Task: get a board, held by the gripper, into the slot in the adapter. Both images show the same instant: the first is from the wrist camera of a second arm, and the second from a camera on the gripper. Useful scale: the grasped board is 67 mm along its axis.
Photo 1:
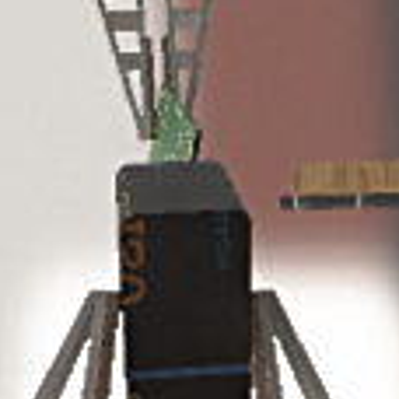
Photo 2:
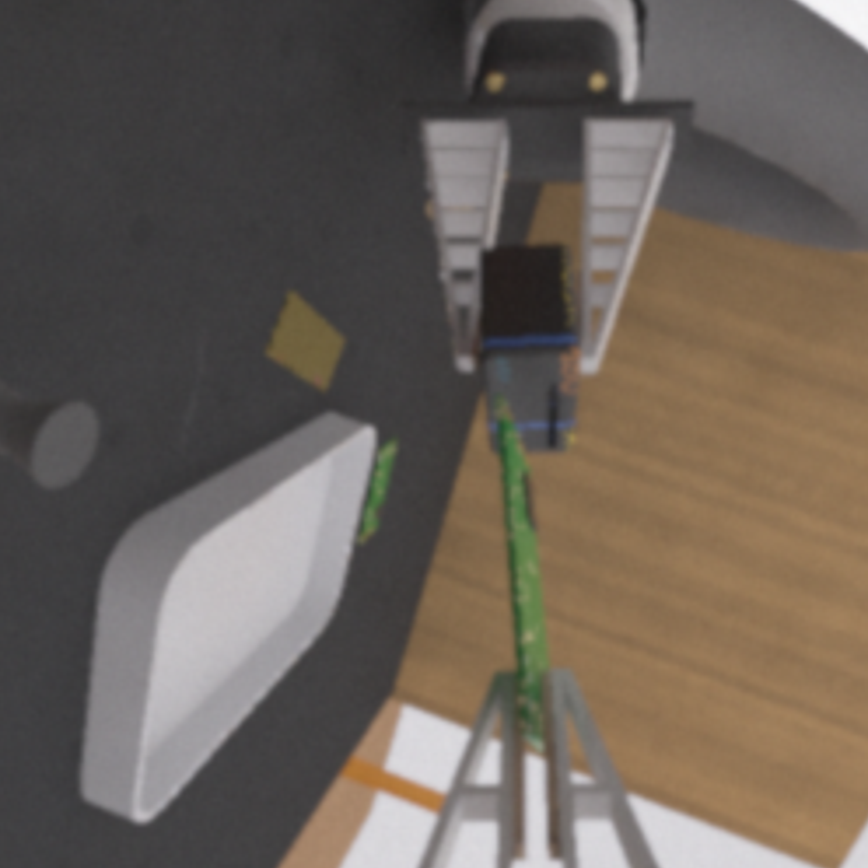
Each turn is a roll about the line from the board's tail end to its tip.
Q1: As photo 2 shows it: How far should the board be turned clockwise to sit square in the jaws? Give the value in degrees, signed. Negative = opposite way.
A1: 11

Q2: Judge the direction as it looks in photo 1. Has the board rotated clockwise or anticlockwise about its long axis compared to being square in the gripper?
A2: Clockwise

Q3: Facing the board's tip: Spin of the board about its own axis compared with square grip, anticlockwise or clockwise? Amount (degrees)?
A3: Clockwise, 11 degrees

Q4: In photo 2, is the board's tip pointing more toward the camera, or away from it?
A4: Away
